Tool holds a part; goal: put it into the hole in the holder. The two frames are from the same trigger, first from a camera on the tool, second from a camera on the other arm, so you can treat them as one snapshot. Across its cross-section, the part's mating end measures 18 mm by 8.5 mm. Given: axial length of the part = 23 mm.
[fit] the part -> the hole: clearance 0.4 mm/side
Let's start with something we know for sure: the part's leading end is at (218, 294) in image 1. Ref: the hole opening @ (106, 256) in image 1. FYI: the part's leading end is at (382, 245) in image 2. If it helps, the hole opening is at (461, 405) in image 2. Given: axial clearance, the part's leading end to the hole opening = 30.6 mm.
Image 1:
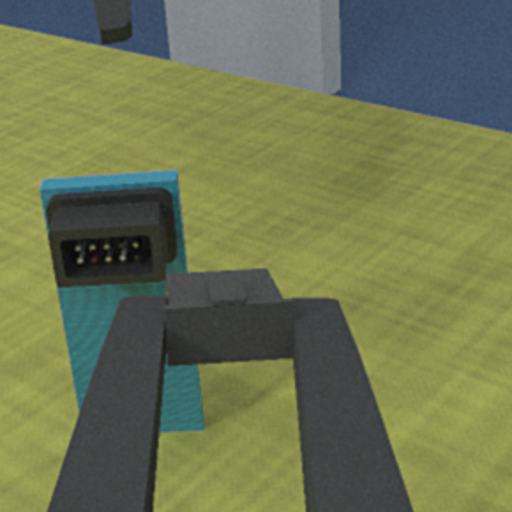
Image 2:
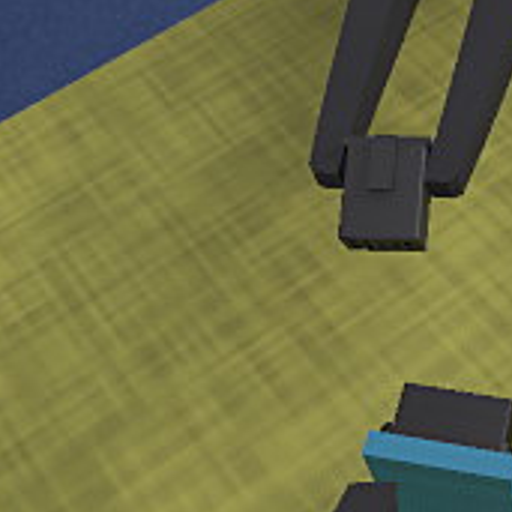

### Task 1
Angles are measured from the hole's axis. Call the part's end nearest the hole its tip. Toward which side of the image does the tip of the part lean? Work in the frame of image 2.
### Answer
Right
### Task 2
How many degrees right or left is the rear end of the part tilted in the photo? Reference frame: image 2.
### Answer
10.6° left.
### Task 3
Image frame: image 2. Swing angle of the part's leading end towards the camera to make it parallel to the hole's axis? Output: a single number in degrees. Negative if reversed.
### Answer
+15.0
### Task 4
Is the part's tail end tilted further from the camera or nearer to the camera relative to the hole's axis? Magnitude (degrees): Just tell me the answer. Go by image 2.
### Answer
Nearer, 15.0°
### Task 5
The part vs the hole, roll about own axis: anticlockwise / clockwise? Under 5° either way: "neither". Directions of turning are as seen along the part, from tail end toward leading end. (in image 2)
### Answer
neither
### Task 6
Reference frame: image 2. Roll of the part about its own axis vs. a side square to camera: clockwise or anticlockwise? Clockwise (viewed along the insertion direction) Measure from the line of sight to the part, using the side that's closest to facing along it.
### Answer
Clockwise
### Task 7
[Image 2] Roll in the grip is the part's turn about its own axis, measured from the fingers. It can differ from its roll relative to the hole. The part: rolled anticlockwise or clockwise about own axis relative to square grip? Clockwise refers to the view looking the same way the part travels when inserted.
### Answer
Anticlockwise
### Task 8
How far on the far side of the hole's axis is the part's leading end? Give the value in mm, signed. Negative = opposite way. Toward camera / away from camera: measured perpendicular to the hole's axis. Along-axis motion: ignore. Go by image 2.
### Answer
-2.3
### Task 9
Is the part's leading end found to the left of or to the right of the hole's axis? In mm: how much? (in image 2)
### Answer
Left, 25.5 mm
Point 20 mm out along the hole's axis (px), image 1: (95, 310)
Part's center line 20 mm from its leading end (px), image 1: (228, 327)
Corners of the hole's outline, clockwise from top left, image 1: (58, 240), (149, 234), (154, 273), (65, 278)
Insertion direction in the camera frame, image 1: [0.04, -0.45, 0.89]
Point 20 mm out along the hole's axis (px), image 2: (482, 324)
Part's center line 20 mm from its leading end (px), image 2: (390, 158)
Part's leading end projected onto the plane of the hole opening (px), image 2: (343, 367)
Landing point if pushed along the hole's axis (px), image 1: (219, 211)
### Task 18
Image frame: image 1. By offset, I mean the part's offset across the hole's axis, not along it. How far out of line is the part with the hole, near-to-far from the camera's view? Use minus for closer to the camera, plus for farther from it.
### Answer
-13.6 mm
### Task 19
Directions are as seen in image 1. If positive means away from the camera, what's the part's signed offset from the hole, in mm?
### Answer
-13.6 mm
